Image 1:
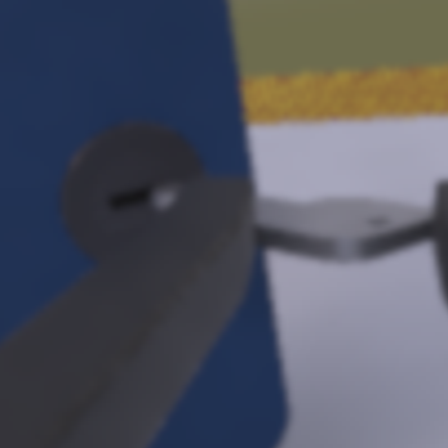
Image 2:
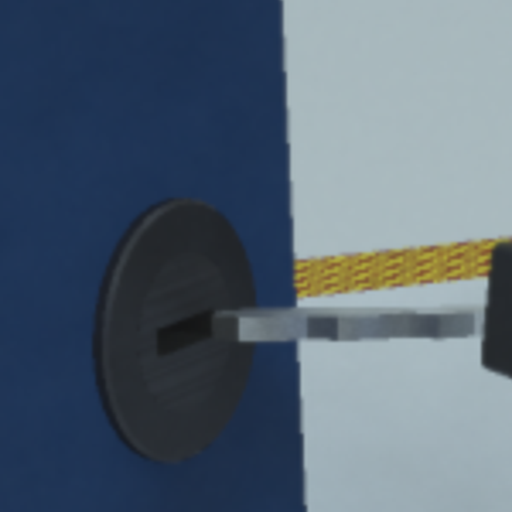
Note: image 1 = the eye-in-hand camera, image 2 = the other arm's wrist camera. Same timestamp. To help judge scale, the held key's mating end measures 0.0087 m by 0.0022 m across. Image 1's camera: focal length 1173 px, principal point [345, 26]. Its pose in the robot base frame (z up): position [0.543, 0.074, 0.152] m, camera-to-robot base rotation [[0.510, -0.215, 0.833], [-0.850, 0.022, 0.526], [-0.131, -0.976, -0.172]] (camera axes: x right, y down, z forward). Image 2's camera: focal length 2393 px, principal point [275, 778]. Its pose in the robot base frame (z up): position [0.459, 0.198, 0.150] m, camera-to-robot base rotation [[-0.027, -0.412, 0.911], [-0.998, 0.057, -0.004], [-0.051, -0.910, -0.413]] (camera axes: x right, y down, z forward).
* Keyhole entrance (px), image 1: [137, 196]
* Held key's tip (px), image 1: [159, 193]
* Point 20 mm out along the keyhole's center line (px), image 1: [168, 229]
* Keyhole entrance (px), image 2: [185, 332]
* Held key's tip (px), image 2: [215, 325]
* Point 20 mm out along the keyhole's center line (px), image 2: [369, 354]
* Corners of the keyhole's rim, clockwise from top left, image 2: [155, 329], [213, 307], [215, 335], [157, 358]
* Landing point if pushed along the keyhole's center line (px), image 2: [208, 324]
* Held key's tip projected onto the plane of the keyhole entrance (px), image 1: [158, 191]
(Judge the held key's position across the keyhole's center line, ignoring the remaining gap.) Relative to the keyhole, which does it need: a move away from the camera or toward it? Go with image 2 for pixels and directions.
toward
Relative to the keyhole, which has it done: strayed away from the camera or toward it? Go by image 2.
away
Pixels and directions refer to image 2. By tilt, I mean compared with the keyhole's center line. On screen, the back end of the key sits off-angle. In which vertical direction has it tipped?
Up
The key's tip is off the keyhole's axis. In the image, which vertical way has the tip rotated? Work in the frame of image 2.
Down
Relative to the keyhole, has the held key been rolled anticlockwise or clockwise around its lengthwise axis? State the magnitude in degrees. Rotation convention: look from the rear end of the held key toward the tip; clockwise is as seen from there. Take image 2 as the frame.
Clockwise, 8°
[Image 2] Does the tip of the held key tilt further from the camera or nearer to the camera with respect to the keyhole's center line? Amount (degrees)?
Nearer, 23°
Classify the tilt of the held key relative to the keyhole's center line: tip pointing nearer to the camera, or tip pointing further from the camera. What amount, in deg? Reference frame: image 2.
Nearer, 23°
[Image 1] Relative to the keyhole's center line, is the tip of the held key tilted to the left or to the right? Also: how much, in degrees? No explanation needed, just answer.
Left, 24°
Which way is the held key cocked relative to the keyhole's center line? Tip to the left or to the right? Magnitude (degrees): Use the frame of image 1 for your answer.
Left, 24°
